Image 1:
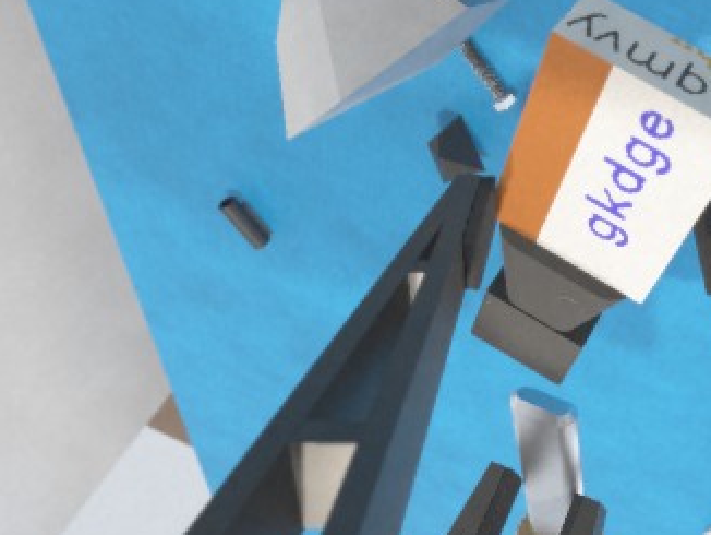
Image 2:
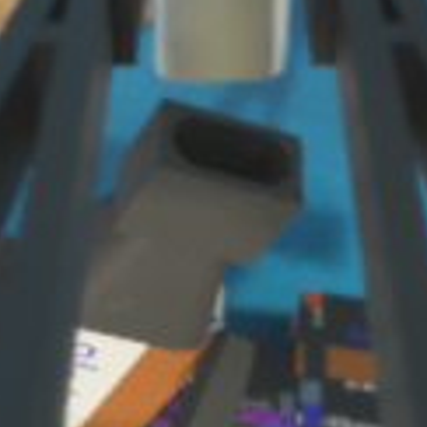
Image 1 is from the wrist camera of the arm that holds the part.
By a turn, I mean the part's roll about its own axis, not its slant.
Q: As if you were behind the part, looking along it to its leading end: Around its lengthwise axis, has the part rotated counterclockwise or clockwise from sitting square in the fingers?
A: clockwise

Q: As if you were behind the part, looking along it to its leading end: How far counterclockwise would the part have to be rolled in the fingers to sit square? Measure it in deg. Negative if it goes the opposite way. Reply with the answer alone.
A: 23

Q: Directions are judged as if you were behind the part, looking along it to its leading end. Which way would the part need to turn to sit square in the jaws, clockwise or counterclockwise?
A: counterclockwise

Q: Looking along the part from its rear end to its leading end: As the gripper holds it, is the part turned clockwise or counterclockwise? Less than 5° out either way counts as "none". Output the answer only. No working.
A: clockwise
